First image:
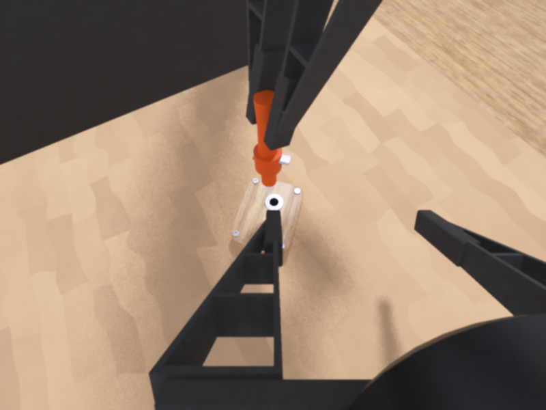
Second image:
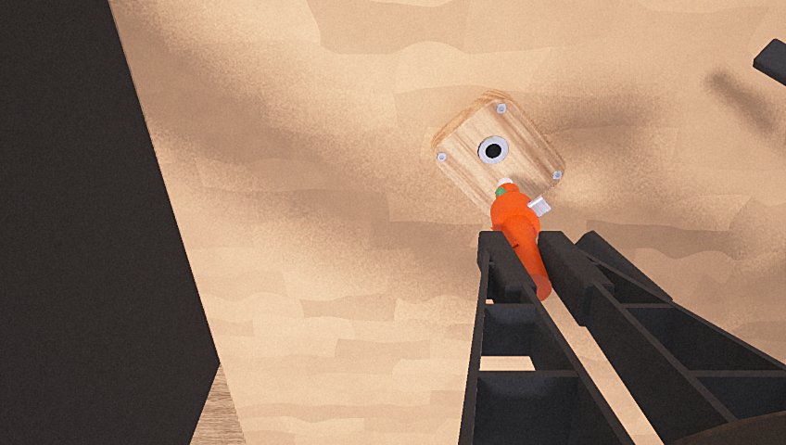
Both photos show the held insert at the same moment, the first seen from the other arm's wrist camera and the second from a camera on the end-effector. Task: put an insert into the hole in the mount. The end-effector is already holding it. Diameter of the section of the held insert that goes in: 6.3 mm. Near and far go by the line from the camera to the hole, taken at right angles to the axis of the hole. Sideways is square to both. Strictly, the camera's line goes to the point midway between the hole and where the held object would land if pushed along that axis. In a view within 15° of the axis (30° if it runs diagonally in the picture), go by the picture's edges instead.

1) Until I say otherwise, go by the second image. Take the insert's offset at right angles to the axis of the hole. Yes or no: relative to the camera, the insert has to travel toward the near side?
Yes
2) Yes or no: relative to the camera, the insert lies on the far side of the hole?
Yes
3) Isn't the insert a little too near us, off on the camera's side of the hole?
No
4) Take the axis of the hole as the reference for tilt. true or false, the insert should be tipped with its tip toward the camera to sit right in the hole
true
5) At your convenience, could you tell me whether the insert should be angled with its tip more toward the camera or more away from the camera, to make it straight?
Toward
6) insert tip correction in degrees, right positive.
-3
